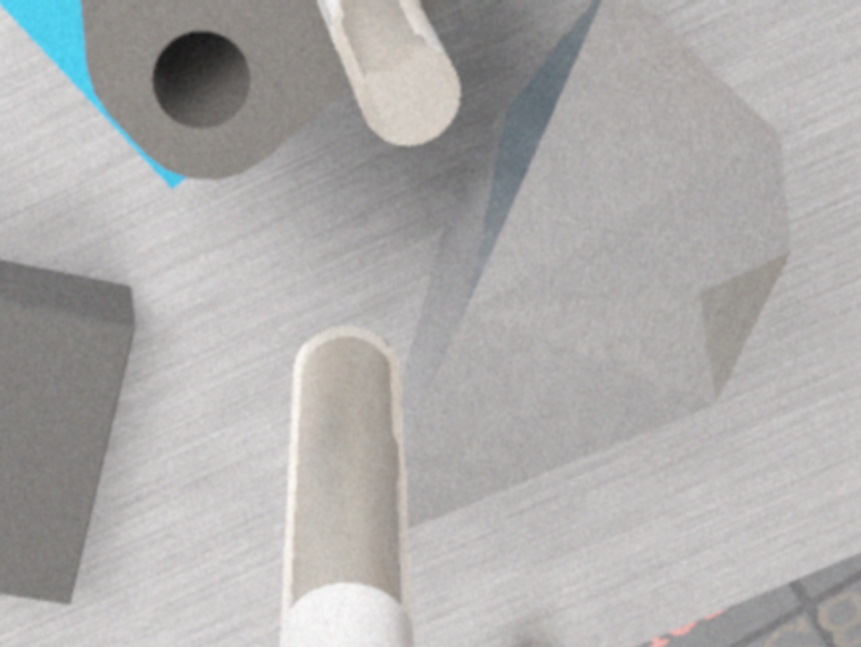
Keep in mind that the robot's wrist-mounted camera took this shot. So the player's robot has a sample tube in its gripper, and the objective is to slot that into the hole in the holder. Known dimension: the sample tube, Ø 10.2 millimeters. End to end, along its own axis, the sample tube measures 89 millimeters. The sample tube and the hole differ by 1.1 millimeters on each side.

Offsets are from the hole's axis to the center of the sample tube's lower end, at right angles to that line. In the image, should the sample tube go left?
Yes

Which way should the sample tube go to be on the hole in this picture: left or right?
left

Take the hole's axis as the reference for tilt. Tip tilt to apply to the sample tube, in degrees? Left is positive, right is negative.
+8°

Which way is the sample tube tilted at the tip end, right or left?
Right

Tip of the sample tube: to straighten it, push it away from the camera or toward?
Toward

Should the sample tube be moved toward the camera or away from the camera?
toward the camera
